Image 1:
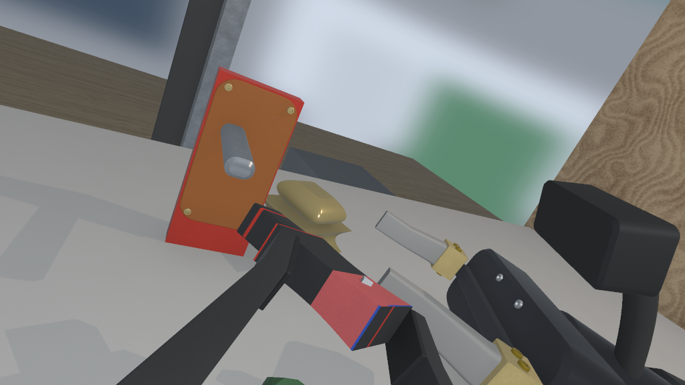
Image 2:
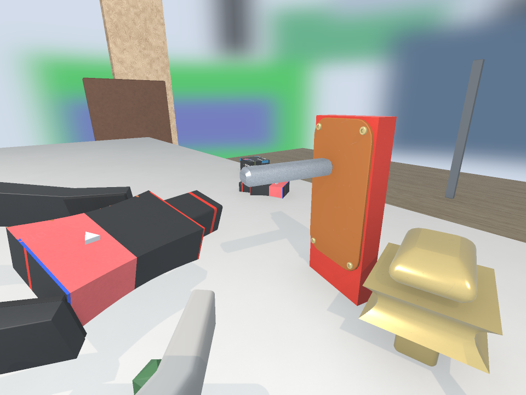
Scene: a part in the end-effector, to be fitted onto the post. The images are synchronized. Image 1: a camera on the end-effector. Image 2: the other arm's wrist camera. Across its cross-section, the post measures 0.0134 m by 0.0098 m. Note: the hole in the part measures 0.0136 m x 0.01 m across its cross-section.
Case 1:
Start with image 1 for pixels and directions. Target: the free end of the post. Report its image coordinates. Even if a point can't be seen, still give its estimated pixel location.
(240, 170)
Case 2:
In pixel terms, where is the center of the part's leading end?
(258, 221)
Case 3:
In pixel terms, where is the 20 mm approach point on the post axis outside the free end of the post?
(244, 189)
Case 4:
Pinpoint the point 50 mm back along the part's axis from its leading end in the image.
(347, 294)
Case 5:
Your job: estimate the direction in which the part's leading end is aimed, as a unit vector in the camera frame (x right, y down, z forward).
[-0.72, -0.48, 0.50]
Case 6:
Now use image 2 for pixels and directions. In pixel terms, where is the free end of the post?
(242, 177)
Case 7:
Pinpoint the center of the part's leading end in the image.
(206, 209)
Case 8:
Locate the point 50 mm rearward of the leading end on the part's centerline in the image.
(100, 253)
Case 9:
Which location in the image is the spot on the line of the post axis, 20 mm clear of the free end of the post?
(205, 182)
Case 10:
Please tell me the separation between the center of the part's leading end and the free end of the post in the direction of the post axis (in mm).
23 mm
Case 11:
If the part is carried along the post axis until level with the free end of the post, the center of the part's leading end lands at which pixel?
(250, 202)
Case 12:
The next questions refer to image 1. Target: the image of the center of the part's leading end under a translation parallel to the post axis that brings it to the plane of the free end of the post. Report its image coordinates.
(253, 196)
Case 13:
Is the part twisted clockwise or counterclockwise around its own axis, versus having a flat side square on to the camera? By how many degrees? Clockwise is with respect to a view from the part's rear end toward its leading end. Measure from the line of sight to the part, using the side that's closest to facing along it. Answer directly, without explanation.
counterclockwise, 14 degrees
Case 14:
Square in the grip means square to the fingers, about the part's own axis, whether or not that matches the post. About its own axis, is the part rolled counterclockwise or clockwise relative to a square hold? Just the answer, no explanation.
counterclockwise
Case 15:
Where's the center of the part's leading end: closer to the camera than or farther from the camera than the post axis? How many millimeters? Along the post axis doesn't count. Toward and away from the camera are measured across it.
farther, 14 mm
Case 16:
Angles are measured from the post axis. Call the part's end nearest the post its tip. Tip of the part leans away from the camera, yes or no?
No
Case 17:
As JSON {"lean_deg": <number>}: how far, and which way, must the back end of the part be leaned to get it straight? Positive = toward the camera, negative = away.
{"lean_deg": 15}
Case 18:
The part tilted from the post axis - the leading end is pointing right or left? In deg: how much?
left, 28 degrees
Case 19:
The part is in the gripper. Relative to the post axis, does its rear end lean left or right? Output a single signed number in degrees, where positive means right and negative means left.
28
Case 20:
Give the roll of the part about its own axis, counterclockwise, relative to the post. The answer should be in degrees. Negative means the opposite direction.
-17
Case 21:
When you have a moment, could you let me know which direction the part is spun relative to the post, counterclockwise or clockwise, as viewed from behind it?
Clockwise
